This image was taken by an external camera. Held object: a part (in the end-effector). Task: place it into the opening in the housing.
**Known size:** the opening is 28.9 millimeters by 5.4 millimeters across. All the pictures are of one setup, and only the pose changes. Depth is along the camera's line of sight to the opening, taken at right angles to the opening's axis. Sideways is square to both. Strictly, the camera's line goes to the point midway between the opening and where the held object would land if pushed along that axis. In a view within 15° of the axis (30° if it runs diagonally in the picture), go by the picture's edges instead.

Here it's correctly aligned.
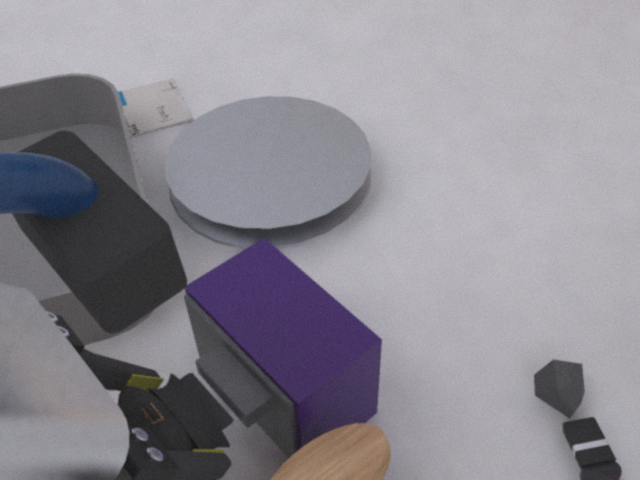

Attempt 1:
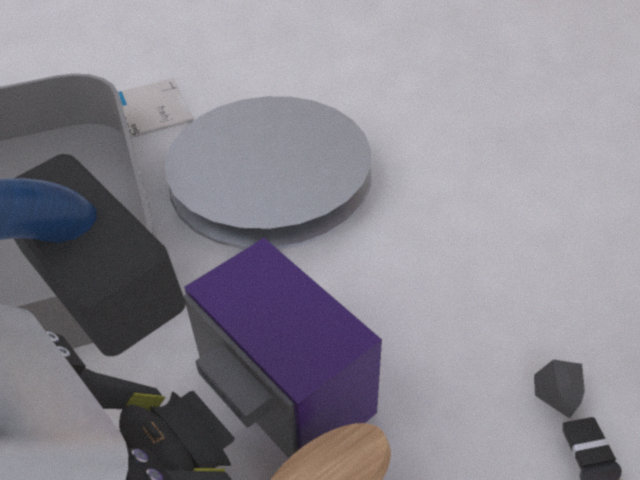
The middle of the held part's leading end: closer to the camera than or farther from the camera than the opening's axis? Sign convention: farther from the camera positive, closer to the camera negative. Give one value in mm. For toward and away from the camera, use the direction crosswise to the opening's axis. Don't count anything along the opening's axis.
2
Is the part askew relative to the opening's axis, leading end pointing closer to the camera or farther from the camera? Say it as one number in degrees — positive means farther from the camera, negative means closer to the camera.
0
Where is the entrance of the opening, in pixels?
(220, 394)
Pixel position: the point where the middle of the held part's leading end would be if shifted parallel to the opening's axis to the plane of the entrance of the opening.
(227, 407)

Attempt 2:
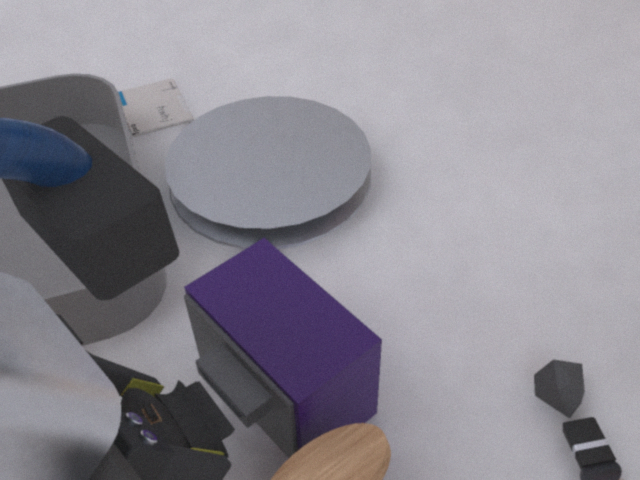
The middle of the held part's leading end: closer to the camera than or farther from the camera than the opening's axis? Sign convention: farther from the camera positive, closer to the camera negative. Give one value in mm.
-4
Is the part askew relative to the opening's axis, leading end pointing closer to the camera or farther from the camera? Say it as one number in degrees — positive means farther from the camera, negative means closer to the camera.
-1
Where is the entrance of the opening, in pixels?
(220, 394)
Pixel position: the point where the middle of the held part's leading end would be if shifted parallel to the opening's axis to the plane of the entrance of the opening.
(228, 400)
